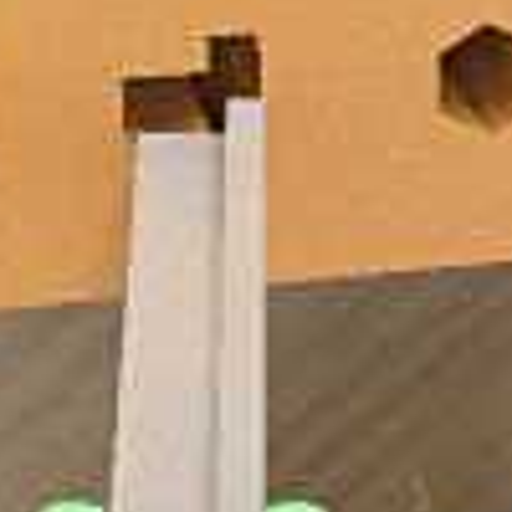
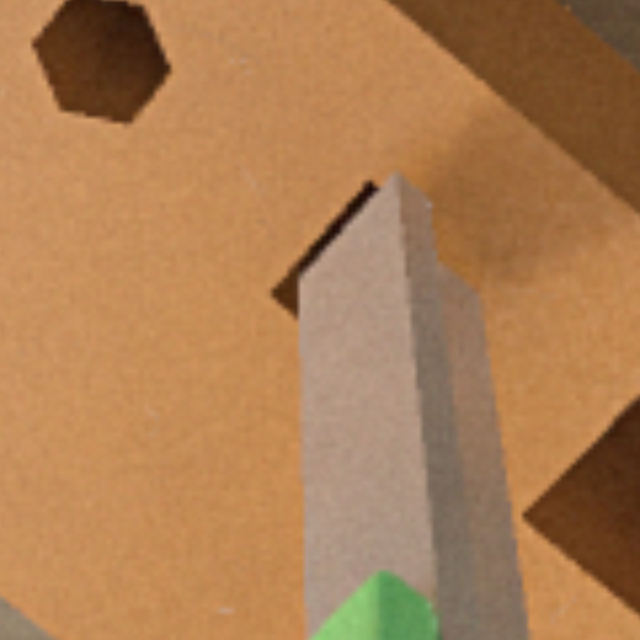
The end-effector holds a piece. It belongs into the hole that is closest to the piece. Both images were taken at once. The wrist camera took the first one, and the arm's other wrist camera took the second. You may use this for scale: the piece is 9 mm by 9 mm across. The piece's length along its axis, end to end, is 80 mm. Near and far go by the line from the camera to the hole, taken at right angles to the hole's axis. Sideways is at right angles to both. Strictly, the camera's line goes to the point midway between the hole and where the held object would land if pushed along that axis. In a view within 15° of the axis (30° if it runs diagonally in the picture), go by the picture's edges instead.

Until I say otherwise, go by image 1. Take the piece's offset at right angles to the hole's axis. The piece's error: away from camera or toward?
Away from the camera.
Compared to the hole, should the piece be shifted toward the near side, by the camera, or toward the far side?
Toward the near side, 3 mm.
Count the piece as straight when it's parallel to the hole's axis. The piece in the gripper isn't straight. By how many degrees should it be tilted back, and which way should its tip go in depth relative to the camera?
6°, tip away from the camera
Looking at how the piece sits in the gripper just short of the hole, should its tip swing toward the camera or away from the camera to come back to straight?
Its tip should swing 6° away from the camera.
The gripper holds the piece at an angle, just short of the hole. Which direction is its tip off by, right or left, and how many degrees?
Right, 11 degrees
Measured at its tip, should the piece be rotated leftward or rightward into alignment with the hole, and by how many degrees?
Leftward, 11°
